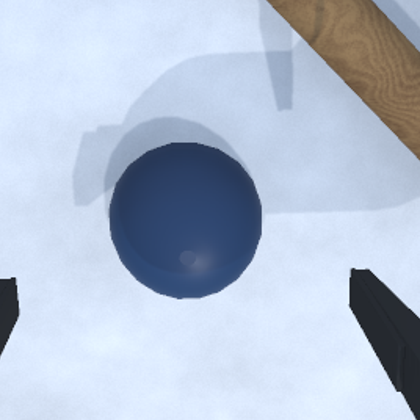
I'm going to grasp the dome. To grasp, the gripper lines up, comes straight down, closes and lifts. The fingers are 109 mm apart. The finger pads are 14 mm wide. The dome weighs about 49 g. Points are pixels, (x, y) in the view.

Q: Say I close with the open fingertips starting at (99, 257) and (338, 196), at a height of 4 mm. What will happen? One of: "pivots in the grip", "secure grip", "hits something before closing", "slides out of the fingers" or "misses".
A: secure grip
